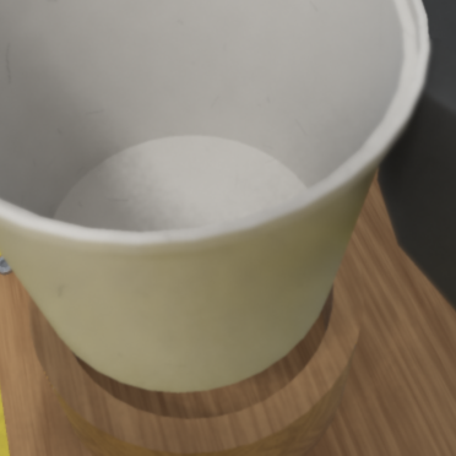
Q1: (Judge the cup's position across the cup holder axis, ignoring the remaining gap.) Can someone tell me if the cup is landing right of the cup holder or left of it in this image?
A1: It's landing left of it.

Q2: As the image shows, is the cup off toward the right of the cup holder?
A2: No

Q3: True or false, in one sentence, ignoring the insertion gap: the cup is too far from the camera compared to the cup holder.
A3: False, it is not too far from the camera.

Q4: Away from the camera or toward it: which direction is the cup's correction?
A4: Away from the camera.

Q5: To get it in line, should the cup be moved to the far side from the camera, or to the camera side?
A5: To the far side from the camera, 3.7 mm.
